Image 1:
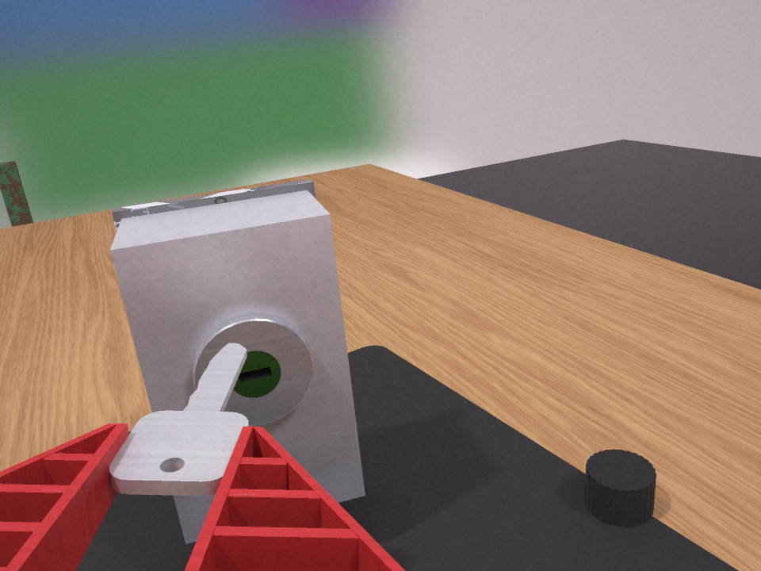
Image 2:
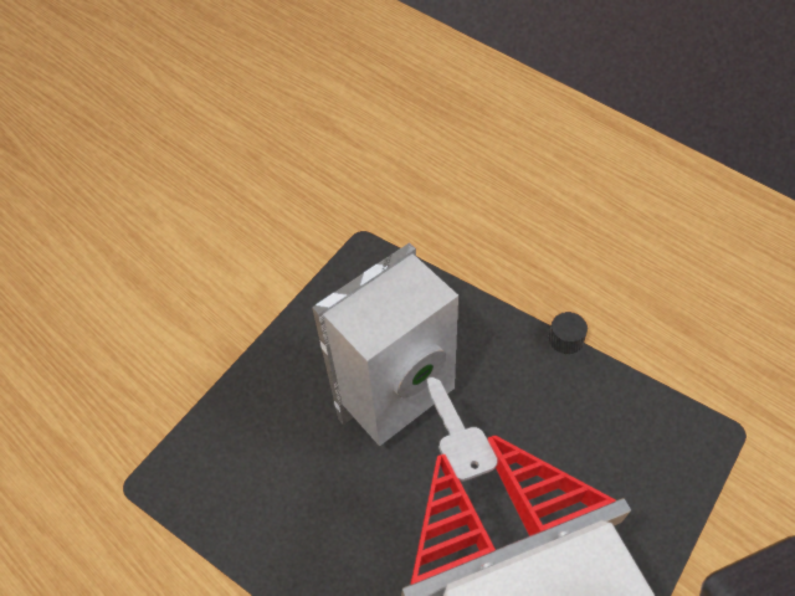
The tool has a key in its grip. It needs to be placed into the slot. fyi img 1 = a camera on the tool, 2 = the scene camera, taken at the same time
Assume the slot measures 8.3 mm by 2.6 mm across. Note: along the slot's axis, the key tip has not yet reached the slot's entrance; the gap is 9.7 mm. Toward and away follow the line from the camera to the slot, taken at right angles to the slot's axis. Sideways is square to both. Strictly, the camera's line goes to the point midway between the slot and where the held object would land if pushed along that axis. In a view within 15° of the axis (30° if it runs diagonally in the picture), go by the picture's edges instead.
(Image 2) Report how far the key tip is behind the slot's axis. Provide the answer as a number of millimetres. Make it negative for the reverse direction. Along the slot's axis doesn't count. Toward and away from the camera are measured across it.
-13.9
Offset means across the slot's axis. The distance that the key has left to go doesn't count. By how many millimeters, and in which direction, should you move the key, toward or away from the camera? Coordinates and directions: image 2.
13.9 mm away from the camera
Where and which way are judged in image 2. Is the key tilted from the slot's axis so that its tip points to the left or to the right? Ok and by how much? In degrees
right, 16°
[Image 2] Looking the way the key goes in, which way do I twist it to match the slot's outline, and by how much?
Counterclockwise, 7°
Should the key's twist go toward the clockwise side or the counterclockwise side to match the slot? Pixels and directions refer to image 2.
counterclockwise
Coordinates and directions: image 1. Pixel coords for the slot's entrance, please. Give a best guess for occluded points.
(255, 374)
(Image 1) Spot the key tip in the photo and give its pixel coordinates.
(233, 346)
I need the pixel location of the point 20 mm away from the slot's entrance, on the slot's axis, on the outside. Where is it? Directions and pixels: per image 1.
(264, 413)
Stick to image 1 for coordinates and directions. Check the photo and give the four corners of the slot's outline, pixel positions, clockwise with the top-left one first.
(238, 373), (270, 366), (271, 375), (239, 382)
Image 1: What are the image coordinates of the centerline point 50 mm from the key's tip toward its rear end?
(166, 484)
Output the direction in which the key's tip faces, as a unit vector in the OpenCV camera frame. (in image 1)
[0.01, -0.36, 0.93]
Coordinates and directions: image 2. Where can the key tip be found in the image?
(429, 378)
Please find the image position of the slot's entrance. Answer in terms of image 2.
(422, 374)
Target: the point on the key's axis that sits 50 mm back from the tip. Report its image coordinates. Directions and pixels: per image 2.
(477, 472)
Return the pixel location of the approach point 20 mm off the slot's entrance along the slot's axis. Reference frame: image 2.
(450, 402)
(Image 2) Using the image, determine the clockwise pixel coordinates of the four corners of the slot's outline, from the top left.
(416, 378), (429, 368), (429, 371), (416, 380)
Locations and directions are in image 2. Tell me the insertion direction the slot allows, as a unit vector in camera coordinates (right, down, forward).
[-0.63, -0.62, 0.46]
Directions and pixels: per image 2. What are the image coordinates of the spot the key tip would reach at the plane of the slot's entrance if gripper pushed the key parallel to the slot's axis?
(416, 365)
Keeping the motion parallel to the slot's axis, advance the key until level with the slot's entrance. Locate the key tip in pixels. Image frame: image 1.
(230, 330)
